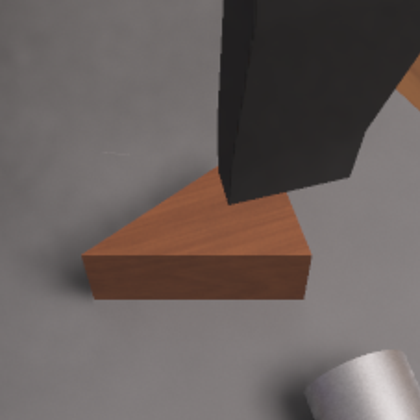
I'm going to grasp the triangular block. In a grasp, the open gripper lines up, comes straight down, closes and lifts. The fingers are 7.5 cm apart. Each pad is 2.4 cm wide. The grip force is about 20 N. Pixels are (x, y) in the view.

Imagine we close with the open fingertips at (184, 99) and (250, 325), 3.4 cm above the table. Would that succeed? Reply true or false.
false
